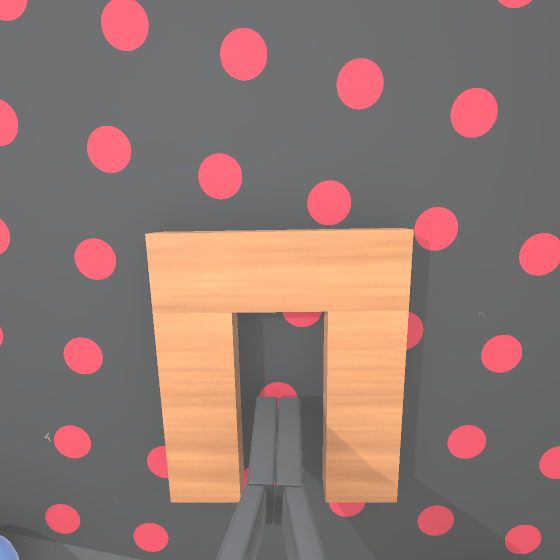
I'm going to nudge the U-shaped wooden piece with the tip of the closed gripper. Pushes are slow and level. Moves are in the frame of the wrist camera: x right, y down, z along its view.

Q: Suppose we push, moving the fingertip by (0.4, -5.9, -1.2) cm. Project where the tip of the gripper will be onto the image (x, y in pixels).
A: (288, 265)

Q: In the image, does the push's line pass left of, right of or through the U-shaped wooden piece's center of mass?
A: Through it

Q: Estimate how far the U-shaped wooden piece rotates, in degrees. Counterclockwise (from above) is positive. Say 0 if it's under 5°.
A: 0

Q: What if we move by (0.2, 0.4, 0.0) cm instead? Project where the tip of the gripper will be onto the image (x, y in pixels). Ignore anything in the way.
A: (281, 428)
